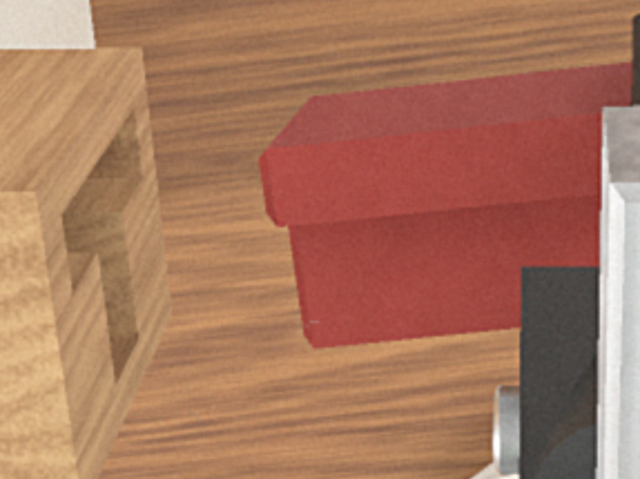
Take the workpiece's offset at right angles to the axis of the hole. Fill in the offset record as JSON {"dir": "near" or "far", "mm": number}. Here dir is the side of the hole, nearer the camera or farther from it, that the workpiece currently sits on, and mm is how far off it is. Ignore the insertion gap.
{"dir": "far", "mm": 2}
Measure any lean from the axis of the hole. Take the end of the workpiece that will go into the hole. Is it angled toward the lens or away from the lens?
Away from the lens
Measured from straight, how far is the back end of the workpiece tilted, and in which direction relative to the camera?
3°, toward the camera
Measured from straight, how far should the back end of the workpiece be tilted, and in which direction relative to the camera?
3°, away from the camera
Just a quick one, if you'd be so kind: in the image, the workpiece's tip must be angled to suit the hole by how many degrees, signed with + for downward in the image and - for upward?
-5°
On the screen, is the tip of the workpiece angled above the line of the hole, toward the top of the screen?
No
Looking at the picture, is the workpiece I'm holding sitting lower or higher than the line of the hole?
higher
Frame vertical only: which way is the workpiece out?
Toward the top
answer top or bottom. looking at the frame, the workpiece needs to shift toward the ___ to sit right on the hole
bottom
